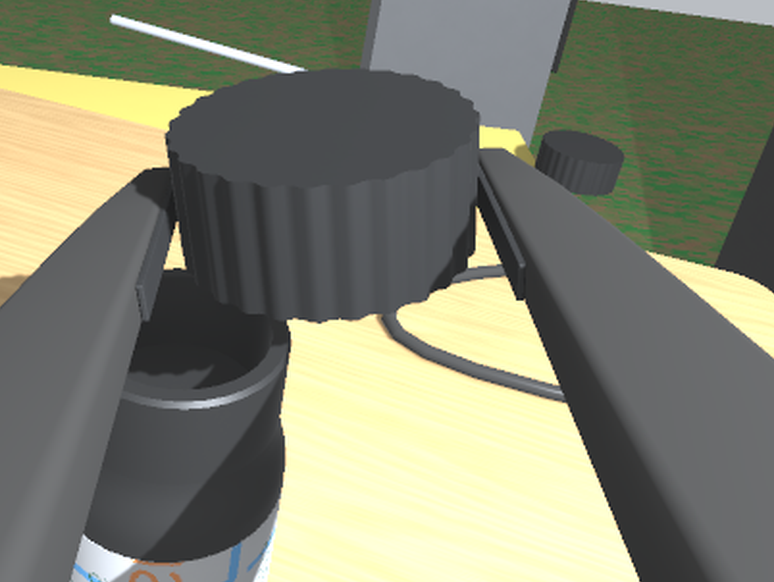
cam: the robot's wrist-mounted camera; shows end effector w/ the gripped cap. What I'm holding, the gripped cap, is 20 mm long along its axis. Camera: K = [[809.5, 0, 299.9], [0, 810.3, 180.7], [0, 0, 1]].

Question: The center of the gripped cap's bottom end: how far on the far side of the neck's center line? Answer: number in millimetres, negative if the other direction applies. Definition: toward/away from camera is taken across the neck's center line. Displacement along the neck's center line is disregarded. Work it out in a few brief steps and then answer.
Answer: Leading end at (328, 236), neck at (182, 327)
Gap along the axis ≈ 24.2 mm
Pushed straight on, it lands at (307, 358)
Its miss has a component of 16.3 px nearer to the camera
Scale that way ≈ 3.67 px/mm
Offset = 16.3 / 3.67 = 4.4 mm
So: -4.4
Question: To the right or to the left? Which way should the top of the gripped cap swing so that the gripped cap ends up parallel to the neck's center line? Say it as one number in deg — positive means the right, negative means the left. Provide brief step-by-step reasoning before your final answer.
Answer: Leading end at (328, 236)
10 mm back along its center line: (324, 178)
If it were straight, that would be at (337, 179)
The difference has a component of 12.8 px to the left
At about 6.6 px/mm, that's 12.8 / 6.6 = 1.9 mm
Its top leans asin(1.9 / 10) = 11° that way, so its leading end points to the right
So: 11
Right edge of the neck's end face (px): (287, 339)
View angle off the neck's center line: 53°
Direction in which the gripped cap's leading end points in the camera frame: [0.07, 0.90, 0.44]
